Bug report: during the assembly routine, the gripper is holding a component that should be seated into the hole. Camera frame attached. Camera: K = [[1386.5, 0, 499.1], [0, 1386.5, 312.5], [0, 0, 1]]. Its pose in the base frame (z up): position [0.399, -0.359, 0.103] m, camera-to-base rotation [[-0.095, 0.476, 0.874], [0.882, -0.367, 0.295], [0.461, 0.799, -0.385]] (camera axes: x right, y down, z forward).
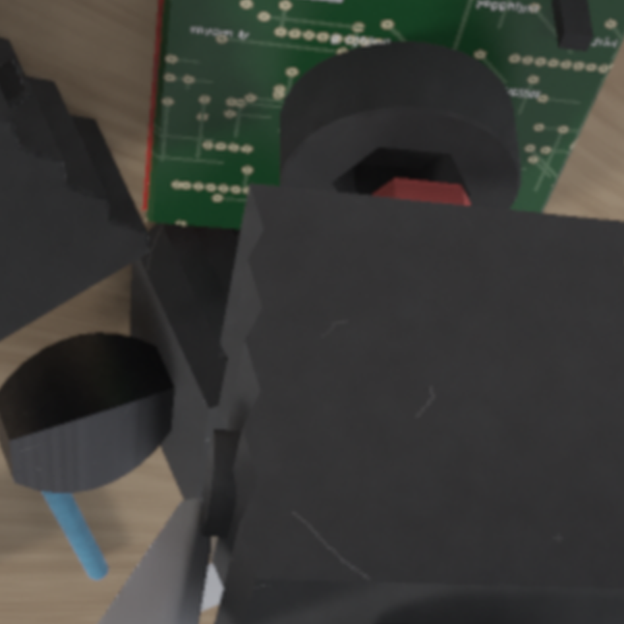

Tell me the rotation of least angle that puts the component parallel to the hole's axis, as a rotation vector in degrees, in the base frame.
[-1, 0, 0]

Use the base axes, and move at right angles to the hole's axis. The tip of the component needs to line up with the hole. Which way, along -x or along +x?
+x

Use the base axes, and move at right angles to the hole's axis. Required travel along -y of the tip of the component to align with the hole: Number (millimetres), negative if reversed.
0.9

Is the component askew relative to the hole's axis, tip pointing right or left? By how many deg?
right, 1 degree

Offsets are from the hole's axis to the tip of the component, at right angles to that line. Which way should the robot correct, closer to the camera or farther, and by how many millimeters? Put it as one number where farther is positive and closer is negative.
+8.8 mm

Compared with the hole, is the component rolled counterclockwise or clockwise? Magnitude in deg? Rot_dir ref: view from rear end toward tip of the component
0 degrees

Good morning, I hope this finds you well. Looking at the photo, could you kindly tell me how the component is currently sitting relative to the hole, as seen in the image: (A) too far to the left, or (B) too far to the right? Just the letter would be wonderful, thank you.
B

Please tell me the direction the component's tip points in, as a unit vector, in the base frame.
[0.06, 0.40, -0.91]

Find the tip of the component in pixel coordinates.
(416, 215)

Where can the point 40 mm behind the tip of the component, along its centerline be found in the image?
(433, 565)

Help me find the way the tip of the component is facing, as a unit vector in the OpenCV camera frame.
[-0.07, -0.85, 0.53]

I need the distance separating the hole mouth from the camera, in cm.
16.3 cm

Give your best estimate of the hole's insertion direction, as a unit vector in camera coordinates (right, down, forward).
[-0.09, -0.84, 0.53]

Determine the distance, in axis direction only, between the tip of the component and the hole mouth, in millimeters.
10.4 mm

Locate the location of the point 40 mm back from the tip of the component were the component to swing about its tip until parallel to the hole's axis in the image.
(440, 563)

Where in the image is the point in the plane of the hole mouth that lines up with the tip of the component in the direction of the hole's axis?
(410, 140)

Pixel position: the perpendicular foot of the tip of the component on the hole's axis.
(406, 262)

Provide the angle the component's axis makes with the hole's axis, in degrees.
1 degree
